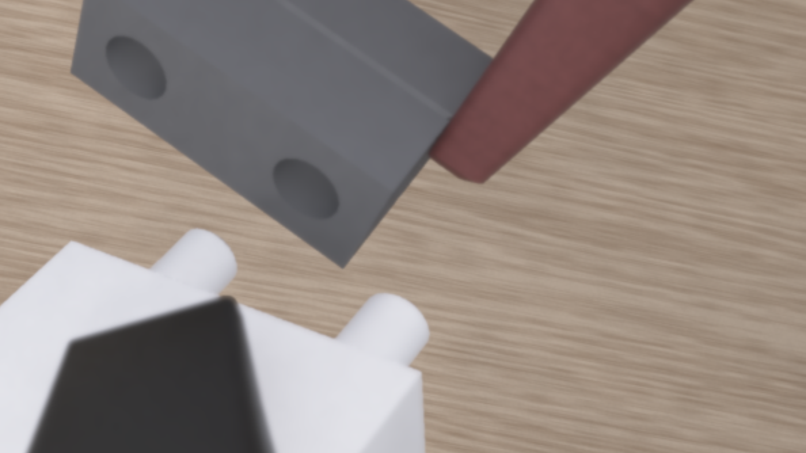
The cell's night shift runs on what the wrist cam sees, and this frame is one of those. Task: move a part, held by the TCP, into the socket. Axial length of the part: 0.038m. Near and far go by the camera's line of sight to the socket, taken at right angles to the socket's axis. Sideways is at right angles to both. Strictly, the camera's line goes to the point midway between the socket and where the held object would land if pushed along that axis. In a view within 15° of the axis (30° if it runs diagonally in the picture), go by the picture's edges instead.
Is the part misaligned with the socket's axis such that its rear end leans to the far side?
no

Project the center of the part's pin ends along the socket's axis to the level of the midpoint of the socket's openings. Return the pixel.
(347, 226)

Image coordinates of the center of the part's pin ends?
(302, 283)

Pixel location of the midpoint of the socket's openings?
(219, 128)

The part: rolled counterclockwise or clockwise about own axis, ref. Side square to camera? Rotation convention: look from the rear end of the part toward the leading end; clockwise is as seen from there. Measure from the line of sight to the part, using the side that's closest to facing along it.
counterclockwise

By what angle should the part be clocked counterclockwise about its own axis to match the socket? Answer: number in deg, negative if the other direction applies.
-28

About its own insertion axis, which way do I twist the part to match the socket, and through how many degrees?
Clockwise, through 28 degrees.

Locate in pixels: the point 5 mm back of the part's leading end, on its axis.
(275, 313)

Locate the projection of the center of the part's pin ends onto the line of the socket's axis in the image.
(170, 181)

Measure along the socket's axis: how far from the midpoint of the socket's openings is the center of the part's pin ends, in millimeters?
9.3 mm

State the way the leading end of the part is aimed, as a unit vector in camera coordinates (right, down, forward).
[0.60, -0.63, 0.50]

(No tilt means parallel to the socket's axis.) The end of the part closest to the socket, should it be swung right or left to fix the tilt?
It should be swung left.
